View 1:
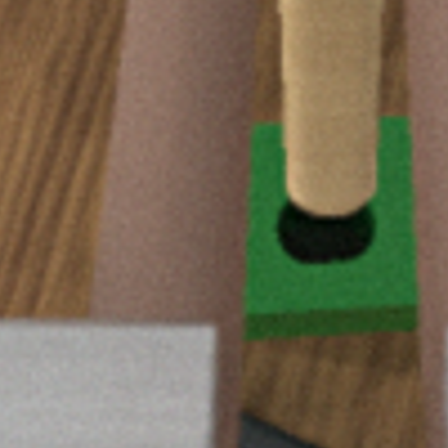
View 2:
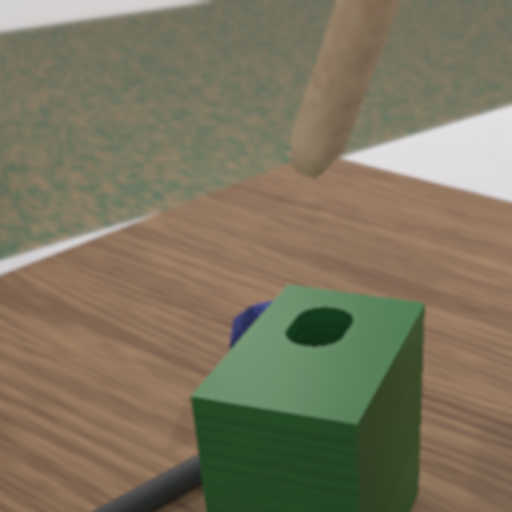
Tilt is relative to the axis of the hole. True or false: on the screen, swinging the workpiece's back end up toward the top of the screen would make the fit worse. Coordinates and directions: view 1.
True

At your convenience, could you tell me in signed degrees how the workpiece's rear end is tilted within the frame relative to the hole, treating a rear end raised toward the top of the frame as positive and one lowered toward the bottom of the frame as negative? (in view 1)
+22°

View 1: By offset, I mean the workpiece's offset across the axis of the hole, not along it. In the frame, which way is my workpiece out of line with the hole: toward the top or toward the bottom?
bottom

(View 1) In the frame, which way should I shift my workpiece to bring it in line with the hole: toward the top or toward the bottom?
top

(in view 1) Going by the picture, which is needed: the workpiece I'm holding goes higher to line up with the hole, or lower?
higher
